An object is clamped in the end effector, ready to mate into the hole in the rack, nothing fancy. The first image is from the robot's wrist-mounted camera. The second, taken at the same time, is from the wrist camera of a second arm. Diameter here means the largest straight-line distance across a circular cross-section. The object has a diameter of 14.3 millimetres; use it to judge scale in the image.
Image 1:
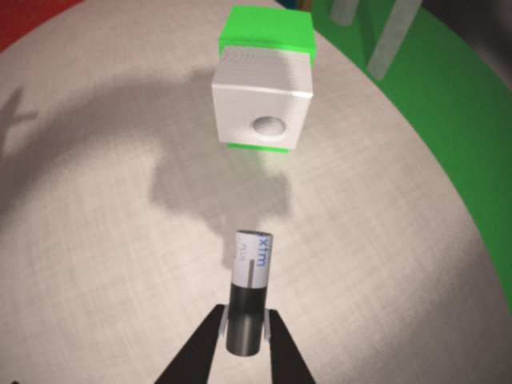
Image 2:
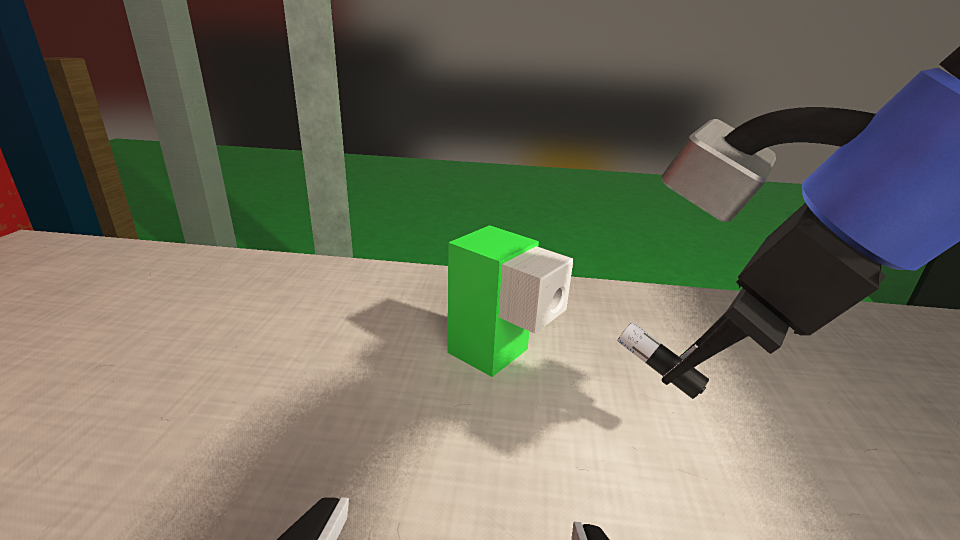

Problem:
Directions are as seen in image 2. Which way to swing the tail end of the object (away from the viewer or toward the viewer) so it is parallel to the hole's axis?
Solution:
Toward

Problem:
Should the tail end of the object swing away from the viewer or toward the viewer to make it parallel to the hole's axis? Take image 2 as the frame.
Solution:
Toward

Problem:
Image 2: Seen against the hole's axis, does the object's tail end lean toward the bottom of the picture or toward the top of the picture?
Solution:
Down

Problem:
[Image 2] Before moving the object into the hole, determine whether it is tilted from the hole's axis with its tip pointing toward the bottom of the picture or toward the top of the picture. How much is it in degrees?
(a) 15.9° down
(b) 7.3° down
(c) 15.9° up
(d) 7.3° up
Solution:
c
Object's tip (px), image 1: (254, 232)
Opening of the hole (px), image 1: (269, 129)
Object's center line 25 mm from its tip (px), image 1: (248, 295)
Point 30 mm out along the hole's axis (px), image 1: (263, 191)
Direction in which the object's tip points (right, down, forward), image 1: [0.10, -0.99, 0.07]
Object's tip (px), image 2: (624, 331)
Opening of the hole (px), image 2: (558, 299)
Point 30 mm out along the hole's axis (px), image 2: (601, 316)
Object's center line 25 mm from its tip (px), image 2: (661, 359)
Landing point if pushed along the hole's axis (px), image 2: (556, 304)
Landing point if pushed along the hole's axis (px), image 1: (264, 132)

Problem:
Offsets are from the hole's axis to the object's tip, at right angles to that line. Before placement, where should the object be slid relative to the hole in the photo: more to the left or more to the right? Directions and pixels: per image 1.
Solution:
It should be slid more to the right.
